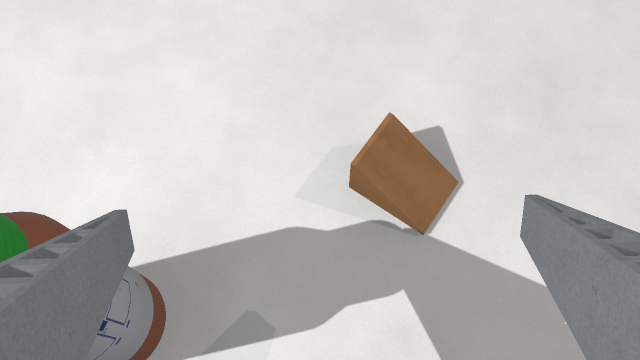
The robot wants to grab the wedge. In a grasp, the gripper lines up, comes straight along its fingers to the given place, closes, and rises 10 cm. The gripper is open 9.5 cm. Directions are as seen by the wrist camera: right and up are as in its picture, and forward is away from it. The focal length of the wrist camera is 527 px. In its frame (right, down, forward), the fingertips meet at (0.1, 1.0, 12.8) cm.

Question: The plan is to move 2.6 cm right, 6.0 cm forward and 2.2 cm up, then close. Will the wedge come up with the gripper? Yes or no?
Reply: No

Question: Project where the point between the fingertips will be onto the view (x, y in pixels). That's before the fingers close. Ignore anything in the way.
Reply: (397, 147)

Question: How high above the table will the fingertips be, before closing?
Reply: 3.0 cm
